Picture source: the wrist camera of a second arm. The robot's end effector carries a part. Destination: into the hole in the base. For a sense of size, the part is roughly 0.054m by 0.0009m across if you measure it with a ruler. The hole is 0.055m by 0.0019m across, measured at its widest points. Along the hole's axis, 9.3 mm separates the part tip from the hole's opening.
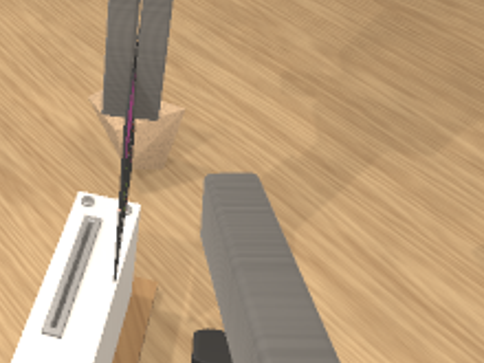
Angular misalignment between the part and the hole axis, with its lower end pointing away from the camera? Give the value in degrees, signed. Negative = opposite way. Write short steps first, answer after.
If it were straight, the part would be seen about 43° from end-on
It's seen about 37° from end-on
Its rear end leans 43 - 37 = 6° towards the camera, so its lower end points away from the camera
Answer: 6

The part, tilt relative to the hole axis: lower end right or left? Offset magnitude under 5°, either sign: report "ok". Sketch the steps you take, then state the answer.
Lower end at [122, 224]
50 mm back along its center line: [129, 138]
If it were straight, that would be at [131, 128]
The difference has a component of 1.9 px left
At about 2.88 px/mm, that's 1.9 / 2.88 = 0.7 mm
Its rear end leans asin(0.7 / 50) = 1° that way, so its lower end points right
Answer: ok

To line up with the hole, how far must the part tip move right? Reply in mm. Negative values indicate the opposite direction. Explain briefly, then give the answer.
Lower end at [122, 224], hole at [73, 270]
Gap along the axis ≈ 9.3 mm
Pushed straight in, it lands at [121, 240]
Its miss has a component of 45.8 px right
Scale that way ≈ 2.53 px/mm
Offset = 45.8 / 2.53 = 18.1 mm
Answer: -18.1

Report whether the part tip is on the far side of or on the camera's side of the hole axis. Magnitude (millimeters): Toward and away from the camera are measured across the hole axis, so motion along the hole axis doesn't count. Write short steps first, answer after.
Lower end at [122, 224], hole at [73, 270]
Gap along the axis ≈ 9.3 mm
Pushed straight in, it lands at [121, 240]
Its miss has a component of 33.4 px away from the camera
Scale that way ≈ 1.94 px/mm
Offset = 33.4 / 1.94 = 17.2 mm
Answer: 17.2 mm to the far side

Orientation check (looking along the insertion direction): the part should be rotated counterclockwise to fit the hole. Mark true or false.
False

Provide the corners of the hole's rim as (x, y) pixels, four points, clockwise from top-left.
[89, 221], [93, 221], [56, 326], [51, 324]

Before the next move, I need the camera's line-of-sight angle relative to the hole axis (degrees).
39

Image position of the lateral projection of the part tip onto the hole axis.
[74, 254]
